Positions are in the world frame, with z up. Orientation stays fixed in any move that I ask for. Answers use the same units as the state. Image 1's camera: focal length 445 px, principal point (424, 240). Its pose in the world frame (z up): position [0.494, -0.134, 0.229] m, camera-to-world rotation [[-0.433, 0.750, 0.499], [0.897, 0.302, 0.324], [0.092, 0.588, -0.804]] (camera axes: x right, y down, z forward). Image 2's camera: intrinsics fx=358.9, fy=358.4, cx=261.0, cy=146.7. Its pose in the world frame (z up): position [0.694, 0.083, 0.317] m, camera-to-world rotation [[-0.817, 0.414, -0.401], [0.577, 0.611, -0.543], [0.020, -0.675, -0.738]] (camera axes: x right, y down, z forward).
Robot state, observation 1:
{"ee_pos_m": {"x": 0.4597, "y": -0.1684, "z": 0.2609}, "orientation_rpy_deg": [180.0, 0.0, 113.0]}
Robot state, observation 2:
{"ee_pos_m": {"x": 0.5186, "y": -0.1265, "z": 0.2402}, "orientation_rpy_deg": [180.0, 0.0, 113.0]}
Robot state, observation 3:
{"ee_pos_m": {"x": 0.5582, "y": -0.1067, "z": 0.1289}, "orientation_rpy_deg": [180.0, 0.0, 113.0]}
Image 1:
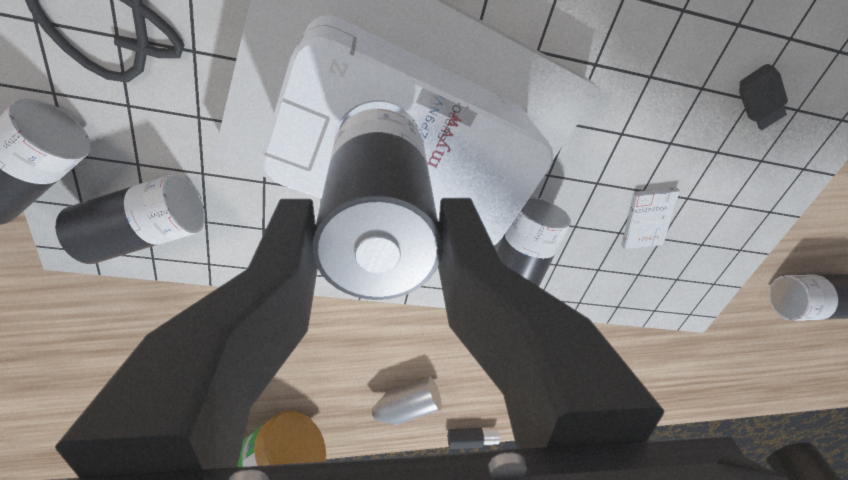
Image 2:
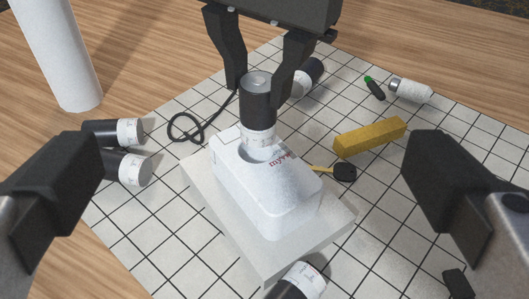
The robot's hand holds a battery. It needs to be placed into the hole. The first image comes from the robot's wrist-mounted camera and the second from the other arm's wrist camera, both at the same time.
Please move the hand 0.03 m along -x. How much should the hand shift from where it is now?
{"x": -0.0300, "y": 0.0000, "z": 0.0000}
